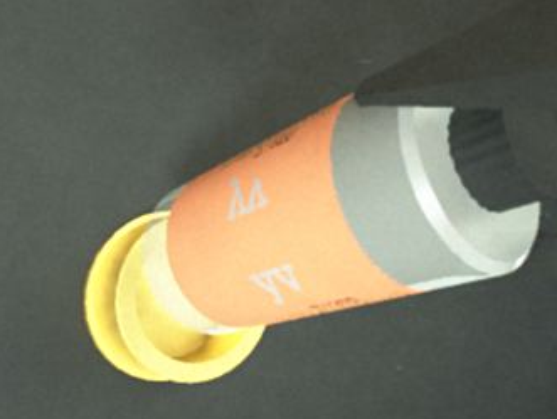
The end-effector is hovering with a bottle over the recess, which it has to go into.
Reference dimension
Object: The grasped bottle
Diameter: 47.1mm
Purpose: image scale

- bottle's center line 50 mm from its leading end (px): [317, 217]
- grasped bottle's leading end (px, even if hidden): [210, 257]
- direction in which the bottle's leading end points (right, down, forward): [-0.69, 0.29, 0.66]
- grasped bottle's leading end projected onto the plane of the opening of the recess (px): [160, 260]
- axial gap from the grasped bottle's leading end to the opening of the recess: 37.2 mm
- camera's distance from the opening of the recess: 23.5 cm
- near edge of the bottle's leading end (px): [145, 255]
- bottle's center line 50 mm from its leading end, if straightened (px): [307, 250]

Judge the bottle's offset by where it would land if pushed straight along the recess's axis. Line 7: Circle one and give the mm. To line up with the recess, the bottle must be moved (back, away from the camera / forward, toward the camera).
Back, away from the camera, 16.1 mm

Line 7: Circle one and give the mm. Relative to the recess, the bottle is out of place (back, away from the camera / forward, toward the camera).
Forward, toward the camera, 16.1 mm
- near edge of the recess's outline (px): [135, 297]

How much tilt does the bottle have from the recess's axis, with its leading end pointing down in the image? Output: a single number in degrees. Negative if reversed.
10

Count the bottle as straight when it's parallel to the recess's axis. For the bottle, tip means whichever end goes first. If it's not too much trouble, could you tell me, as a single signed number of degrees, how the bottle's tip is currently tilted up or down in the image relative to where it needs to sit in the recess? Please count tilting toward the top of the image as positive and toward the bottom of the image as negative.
-10°
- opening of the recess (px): [201, 294]

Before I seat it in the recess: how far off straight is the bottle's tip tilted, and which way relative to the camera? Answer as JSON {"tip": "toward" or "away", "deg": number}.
{"tip": "toward", "deg": 5}
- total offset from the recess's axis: 20.3 mm
